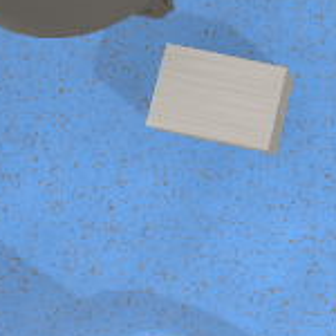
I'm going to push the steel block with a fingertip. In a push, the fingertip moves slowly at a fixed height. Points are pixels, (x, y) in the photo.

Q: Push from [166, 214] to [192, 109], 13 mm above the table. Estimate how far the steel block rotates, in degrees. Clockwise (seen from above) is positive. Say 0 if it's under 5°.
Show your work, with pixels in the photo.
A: In the photo, it goes mostly up.
The center of mass is at [223, 100].
The push's line passes left of the center of mass.
Pushing up, left of the center of mass, turns it clockwise.
Answer: 24
